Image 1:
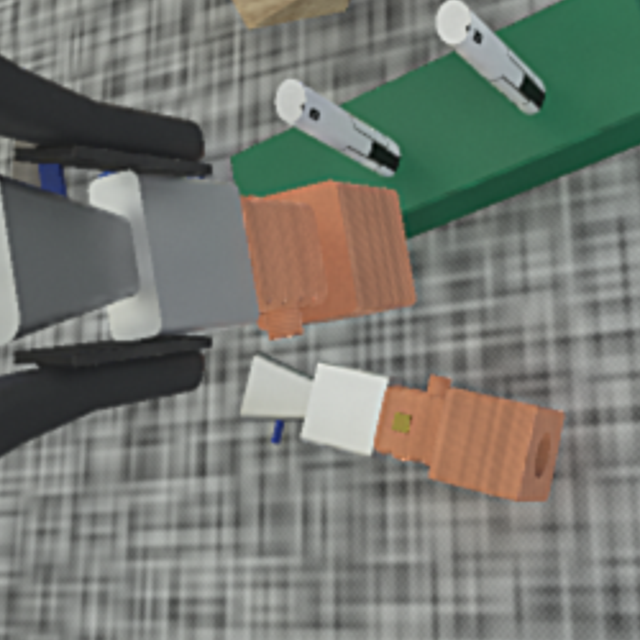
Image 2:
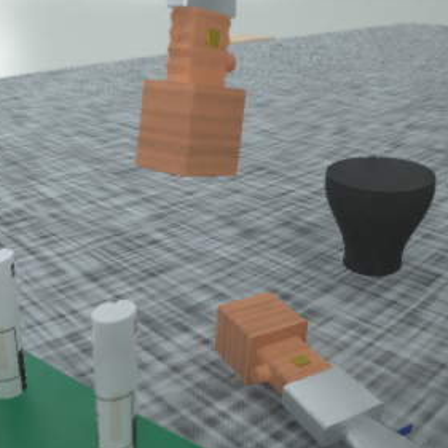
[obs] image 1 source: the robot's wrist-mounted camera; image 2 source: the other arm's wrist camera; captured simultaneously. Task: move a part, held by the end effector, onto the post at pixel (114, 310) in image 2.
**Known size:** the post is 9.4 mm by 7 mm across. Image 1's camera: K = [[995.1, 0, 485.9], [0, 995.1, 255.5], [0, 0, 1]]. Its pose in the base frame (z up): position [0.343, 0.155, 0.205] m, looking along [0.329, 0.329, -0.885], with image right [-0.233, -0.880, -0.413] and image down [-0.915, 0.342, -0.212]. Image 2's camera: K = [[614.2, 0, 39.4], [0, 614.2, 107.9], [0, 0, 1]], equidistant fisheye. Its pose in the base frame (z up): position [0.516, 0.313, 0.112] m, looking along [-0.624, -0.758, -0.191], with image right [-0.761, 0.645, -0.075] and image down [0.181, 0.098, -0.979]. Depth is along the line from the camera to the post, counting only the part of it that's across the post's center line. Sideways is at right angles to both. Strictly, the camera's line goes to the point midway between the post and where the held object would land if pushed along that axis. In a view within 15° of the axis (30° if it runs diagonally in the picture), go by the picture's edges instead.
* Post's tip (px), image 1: [290, 100]
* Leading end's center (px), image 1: [361, 256]
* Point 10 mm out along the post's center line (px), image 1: [259, 81]
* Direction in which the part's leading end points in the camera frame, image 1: [0.35, 0.00, 0.94]
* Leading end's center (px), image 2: [186, 170]
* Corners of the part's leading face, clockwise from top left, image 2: [132, 165], [189, 165], [238, 176], [182, 177]
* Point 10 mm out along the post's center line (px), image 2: [112, 262]
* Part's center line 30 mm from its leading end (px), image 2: [199, 46]
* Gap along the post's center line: 13.3 mm
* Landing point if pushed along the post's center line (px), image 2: [186, 222]
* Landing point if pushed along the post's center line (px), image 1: [400, 272]
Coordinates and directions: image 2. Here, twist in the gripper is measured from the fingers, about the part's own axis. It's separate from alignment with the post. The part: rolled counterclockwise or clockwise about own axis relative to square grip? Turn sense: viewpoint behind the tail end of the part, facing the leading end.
Counterclockwise
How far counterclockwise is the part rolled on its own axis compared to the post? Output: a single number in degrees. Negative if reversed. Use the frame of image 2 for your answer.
-8.8
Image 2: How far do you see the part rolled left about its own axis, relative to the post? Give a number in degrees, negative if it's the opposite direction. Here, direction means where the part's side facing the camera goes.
8.8
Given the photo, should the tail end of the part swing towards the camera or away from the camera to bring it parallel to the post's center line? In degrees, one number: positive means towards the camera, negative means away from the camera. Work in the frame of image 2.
10.3
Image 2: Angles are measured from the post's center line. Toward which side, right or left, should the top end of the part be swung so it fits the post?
left
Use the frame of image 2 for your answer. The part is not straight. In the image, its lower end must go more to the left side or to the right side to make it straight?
right
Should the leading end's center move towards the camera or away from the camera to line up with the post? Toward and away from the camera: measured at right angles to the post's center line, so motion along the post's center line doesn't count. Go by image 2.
Towards
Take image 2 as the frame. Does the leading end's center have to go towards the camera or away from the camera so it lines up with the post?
Towards
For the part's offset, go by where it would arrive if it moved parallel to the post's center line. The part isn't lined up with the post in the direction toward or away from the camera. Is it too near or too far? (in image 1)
Too near
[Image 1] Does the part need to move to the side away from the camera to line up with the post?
Yes
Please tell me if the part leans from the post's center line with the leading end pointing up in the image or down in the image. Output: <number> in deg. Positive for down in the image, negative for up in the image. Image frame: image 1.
-9.1
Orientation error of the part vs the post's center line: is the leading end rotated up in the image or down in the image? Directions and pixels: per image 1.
Up
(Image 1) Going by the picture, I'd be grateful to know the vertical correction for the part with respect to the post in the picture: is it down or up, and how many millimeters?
Up, 19.2 mm
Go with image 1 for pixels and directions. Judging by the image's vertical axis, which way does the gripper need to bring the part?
Up
